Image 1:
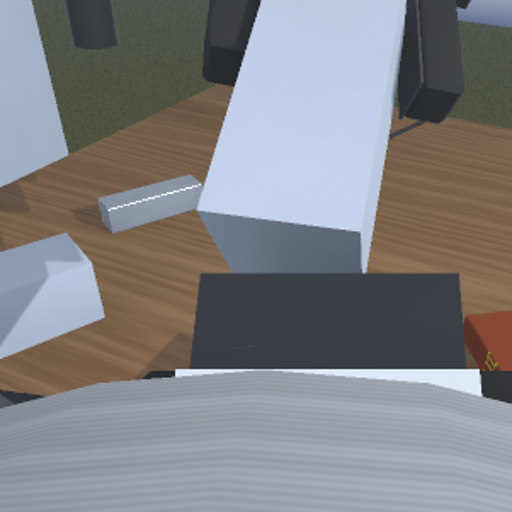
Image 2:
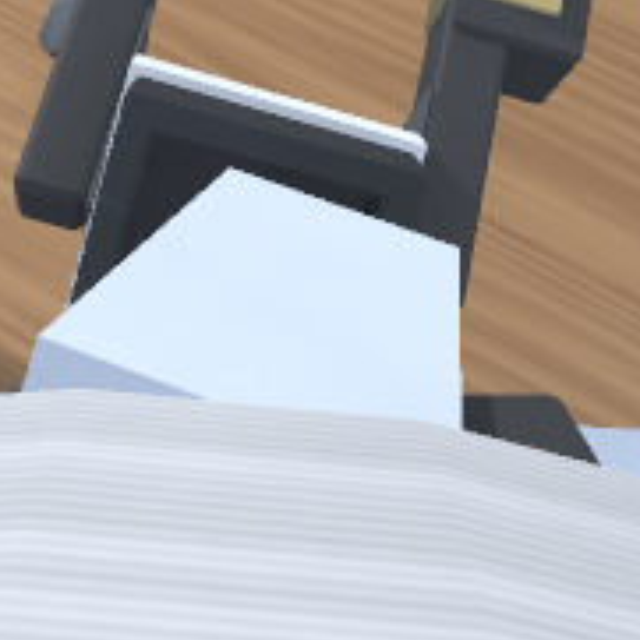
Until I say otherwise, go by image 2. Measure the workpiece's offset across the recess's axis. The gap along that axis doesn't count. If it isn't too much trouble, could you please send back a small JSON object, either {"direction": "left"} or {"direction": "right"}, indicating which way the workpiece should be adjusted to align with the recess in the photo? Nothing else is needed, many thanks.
{"direction": "left"}
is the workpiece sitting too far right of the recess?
yes
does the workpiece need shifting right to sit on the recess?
no
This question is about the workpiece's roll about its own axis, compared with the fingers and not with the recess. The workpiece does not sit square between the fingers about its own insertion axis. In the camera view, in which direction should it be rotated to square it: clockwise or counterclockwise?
Counterclockwise
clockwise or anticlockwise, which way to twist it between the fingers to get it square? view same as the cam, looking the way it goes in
anticlockwise
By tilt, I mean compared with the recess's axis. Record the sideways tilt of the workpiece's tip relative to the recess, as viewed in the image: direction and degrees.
Right, 9°
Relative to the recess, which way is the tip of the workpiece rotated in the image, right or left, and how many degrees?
Right, 9 degrees
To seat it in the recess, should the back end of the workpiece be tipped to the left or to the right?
right
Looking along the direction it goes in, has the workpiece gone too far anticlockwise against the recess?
No
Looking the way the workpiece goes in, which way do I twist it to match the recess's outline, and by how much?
Counterclockwise, 2°
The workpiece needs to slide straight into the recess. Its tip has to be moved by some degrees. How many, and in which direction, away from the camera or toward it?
2 degrees, toward the camera.
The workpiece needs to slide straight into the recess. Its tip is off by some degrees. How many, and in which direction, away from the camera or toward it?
2 degrees, away from the camera.
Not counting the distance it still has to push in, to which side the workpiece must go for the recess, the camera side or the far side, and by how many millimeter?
To the camera side, 1 mm.
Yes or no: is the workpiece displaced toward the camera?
No
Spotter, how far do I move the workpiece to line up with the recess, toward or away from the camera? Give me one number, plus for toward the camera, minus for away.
+1 mm
